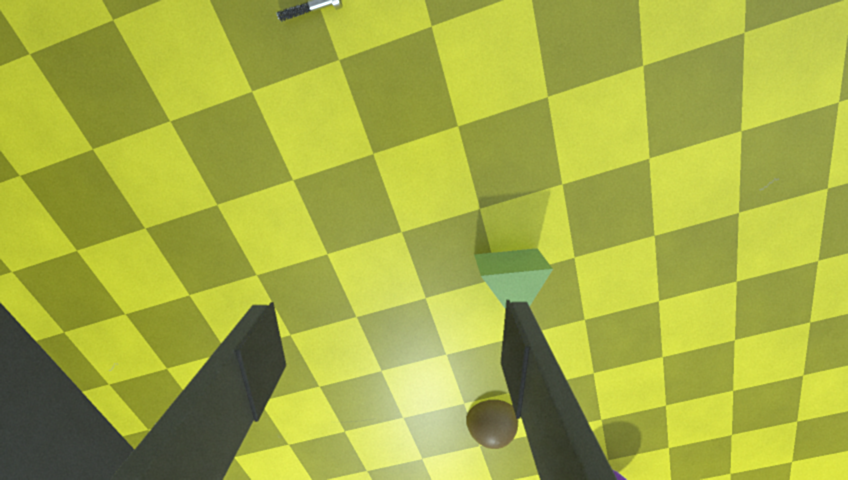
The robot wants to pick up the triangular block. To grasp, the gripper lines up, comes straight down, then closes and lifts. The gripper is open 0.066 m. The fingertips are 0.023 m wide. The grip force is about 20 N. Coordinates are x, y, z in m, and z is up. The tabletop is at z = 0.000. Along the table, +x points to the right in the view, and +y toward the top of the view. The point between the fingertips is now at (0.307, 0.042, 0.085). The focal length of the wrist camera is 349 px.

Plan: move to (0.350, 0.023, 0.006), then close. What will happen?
It's held firmly, and lifts cleanly.

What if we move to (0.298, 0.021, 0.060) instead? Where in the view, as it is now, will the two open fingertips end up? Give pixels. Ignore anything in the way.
(291, 336) and (461, 335)

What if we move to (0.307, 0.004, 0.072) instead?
(310, 394) and (486, 392)

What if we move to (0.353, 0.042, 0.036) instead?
(431, 261) and (585, 260)
